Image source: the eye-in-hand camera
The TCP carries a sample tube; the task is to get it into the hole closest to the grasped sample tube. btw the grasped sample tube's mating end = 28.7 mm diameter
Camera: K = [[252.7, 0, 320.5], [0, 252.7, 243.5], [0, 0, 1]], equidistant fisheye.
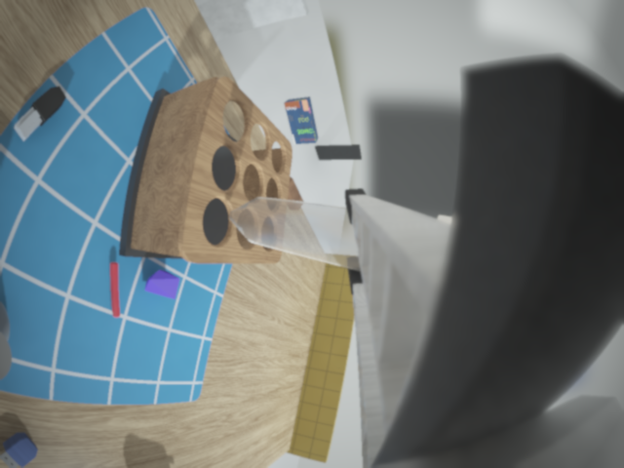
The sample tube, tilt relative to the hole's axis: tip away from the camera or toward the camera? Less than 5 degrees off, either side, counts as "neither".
away
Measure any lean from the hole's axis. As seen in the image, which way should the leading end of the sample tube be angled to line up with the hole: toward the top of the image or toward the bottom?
bottom
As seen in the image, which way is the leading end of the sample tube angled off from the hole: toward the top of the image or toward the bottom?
top
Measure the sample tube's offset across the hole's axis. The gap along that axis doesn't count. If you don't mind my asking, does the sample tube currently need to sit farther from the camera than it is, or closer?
closer
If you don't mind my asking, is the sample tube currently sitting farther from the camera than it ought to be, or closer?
farther
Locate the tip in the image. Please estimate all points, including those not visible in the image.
(233, 215)
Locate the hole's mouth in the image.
(219, 221)
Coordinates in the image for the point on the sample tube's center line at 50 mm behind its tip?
(290, 226)
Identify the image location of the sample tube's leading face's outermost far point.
(237, 215)
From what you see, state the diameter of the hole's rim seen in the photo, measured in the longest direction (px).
49 px
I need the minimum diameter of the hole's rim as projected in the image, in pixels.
30 px
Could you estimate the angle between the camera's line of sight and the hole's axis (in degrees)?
50.7 degrees
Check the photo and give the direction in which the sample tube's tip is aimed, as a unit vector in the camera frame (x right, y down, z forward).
[-0.85, -0.19, 0.49]
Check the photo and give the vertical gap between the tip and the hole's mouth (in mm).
6.3 mm
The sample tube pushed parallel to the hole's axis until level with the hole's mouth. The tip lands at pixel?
(226, 215)
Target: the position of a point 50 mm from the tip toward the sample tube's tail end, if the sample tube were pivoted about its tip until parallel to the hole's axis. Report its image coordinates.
(301, 217)
